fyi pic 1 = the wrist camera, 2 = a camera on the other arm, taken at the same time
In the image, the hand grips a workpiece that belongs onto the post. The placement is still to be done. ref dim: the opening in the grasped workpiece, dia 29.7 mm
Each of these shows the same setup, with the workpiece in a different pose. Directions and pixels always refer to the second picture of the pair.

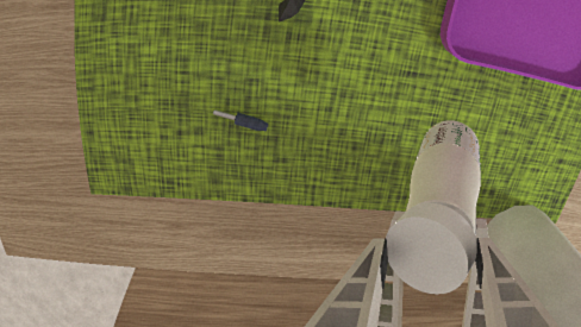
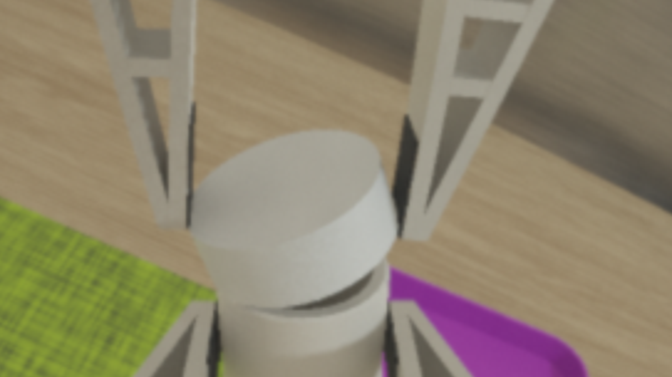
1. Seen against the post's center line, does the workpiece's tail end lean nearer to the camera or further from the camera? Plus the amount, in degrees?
1 deg nearer
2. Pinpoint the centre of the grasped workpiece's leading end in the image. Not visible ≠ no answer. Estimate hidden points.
x=302, y=242
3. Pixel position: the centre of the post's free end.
x=302, y=265
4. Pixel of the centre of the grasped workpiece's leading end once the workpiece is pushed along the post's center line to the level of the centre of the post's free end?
x=302, y=266
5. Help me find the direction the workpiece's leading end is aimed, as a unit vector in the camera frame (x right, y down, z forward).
[0.29, 0.77, 0.57]

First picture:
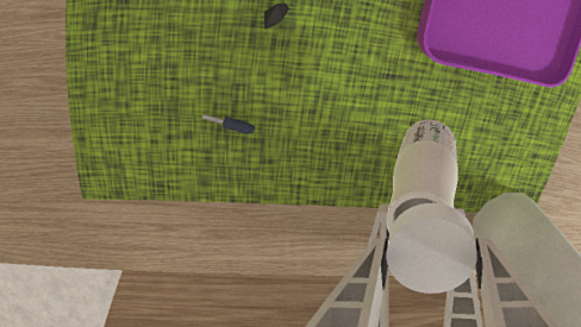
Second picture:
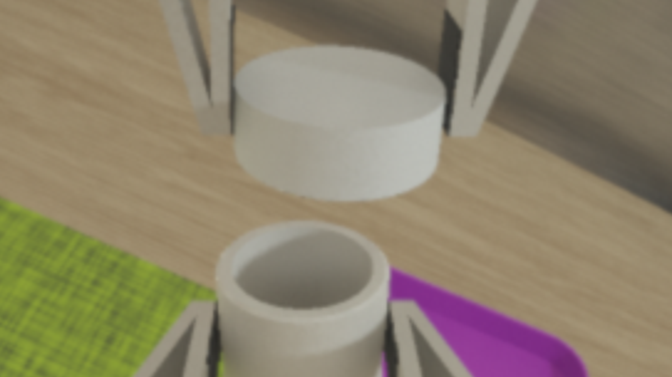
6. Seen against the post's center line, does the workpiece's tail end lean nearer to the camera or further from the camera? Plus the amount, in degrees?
0 deg
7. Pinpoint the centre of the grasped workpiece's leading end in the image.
x=336, y=150
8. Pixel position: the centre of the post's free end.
x=302, y=265
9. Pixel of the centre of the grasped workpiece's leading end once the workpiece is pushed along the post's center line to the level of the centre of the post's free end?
x=333, y=252
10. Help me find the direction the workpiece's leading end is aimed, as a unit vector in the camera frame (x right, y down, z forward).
[-0.03, 0.82, 0.57]

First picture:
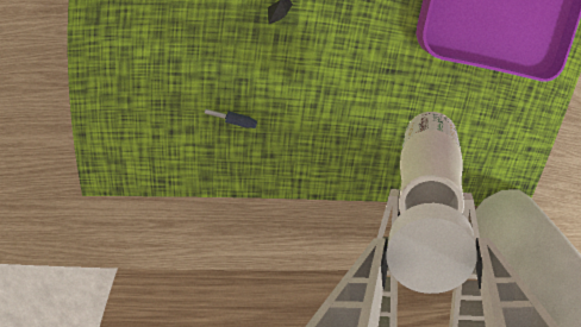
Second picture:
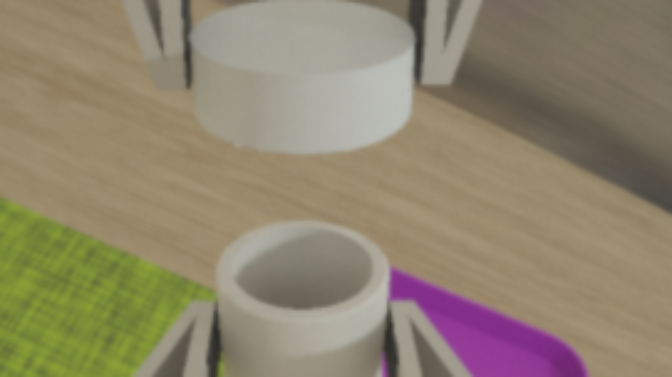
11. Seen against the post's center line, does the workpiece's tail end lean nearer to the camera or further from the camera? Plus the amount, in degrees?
0 deg
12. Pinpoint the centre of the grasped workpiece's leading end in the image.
x=302, y=105
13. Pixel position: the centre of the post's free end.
x=302, y=265
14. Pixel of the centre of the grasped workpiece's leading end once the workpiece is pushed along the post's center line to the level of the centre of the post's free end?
x=302, y=265
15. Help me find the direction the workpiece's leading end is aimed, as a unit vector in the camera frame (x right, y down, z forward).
[0.00, 0.82, 0.57]

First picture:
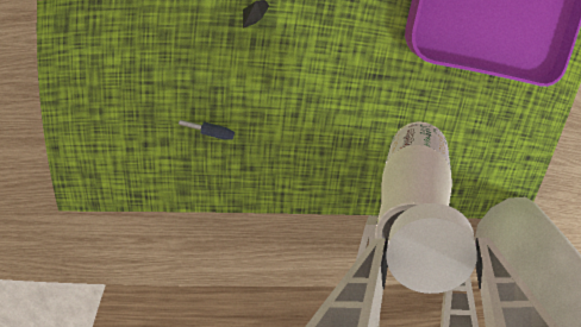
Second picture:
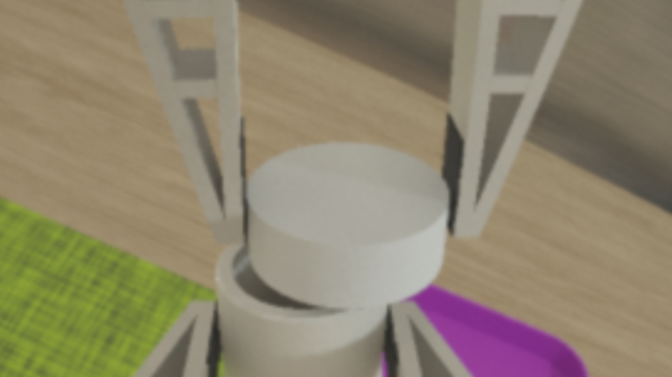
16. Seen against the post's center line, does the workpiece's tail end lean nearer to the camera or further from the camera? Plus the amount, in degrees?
0 deg
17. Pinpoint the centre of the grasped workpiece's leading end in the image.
x=345, y=249
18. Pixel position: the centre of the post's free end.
x=302, y=265
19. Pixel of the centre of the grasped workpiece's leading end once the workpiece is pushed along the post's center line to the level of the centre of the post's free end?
x=345, y=263
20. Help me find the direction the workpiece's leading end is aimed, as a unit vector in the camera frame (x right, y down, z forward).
[0.00, 0.82, 0.57]
